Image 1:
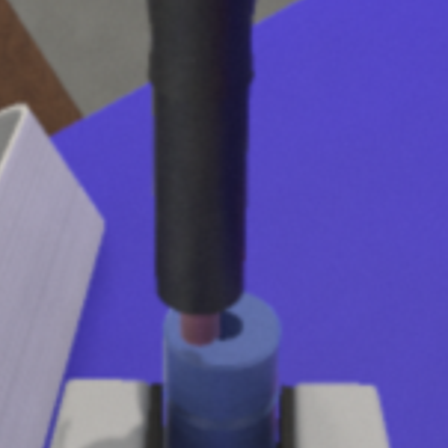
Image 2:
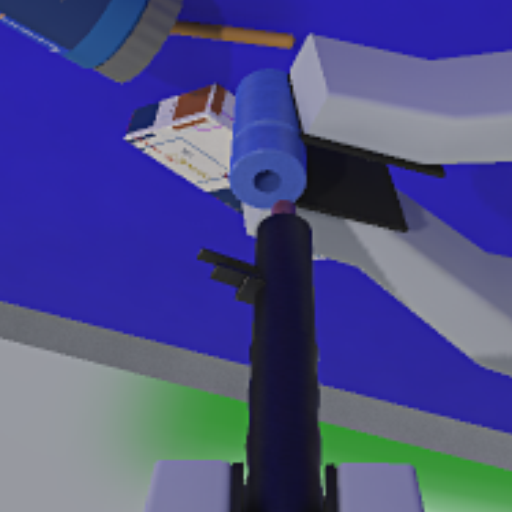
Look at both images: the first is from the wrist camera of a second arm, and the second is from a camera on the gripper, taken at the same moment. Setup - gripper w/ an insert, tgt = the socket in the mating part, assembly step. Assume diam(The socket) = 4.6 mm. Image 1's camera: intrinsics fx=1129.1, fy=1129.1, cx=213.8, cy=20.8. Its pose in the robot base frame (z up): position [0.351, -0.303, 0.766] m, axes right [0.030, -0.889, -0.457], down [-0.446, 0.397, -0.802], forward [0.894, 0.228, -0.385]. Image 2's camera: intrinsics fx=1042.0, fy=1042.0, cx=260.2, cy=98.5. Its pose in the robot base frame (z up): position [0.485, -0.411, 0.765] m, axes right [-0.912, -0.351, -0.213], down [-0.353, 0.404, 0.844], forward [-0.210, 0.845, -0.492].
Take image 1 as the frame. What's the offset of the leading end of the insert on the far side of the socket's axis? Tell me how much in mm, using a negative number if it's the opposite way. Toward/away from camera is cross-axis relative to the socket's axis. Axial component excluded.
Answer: -4
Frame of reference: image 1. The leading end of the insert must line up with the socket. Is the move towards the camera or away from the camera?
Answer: away
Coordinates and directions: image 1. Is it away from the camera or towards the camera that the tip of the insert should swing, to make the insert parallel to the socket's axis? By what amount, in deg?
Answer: 0 degrees
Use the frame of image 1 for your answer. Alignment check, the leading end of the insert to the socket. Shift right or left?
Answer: right
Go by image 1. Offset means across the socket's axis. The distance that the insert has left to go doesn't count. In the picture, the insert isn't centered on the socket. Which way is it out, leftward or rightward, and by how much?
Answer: Leftward, 2 mm
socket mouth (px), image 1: (222, 325)
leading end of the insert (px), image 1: (199, 333)
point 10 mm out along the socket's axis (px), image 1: (223, 249)
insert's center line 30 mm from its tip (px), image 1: (200, 77)
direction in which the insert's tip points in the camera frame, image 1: [-0.01, 0.89, 0.45]
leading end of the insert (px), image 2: (284, 208)
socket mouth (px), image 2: (267, 181)
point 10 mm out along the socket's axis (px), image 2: (266, 222)
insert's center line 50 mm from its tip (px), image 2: (283, 474)
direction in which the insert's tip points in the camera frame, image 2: [0.02, -0.56, 0.83]
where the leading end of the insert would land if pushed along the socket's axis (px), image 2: (284, 199)
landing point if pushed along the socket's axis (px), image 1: (199, 351)
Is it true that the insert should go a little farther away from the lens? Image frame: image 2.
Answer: No
